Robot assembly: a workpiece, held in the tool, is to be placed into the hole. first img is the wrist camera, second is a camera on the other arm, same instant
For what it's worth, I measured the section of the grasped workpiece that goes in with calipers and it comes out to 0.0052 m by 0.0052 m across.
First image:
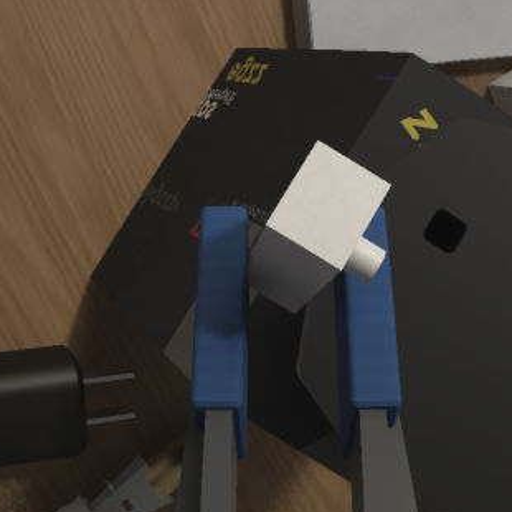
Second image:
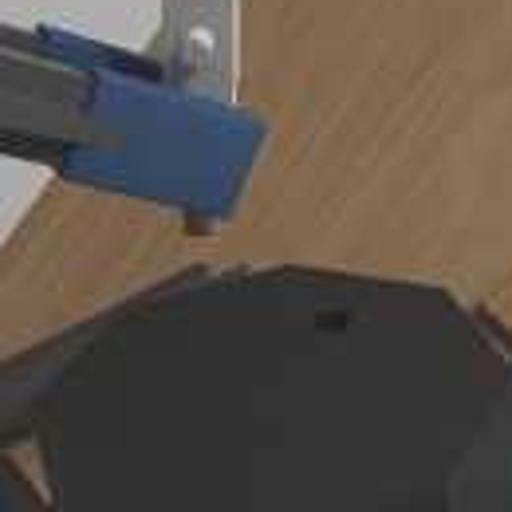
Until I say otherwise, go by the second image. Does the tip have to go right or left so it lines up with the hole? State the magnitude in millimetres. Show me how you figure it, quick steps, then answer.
Tip at (199, 228), hole at (330, 320)
Gap along the axis ≈ 7.4 mm
Pushed straight in, it lands at (206, 266)
Its miss has a component of 113.4 px left
Scale that way ≈ 6.1 px/mm
Offset = 113.4 / 6.1 = 18.6 mm
Answer: Right, 18.6 mm
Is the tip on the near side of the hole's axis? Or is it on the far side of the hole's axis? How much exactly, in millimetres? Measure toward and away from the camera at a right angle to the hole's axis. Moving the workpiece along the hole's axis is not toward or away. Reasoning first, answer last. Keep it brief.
The second image: tip at (199, 228), hole at (330, 320)
The first image: tip at (278, 277), hole at (445, 231)
Let g be the gap along the axis, d the offset away from the second image's camera, and s the offset to the right in the second image
s ≈ -18.6 mm
In the second image it looks 18.3 mm out along the axis: 0.85 g + 0.53 d + 0.02 s = 18.3
In the first image it looks -27.2 mm out along the axis: 0.21 g - 0.68 d + 0.7 s = -27.2
Solving: g = 7.5 mm, d = 23.2 mm
Answer: Far side, 23.2 mm
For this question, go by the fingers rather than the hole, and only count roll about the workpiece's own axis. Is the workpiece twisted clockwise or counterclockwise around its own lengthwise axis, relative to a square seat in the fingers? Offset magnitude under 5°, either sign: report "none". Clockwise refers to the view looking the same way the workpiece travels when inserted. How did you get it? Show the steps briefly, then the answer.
Across its tip, its midline runs from (183, 227) to (214, 229)
Square in the fingers, that would run from (184, 231) to (213, 225)
So it's rolled about 31° clockwise
Answer: Clockwise
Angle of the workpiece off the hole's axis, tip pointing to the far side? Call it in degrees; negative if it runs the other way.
3
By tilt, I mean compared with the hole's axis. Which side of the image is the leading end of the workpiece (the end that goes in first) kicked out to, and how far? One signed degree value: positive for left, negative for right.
9°
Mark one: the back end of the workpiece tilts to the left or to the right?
right
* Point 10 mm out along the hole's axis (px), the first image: (457, 226)
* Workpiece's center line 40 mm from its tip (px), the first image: (317, 222)
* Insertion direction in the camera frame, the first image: [0.00, 0.01, 1.00]
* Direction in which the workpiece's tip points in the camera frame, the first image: [-0.11, 0.14, 0.98]
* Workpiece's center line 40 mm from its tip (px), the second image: (200, 7)
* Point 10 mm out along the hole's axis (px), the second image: (322, 268)
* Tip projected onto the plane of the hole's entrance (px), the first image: (278, 279)
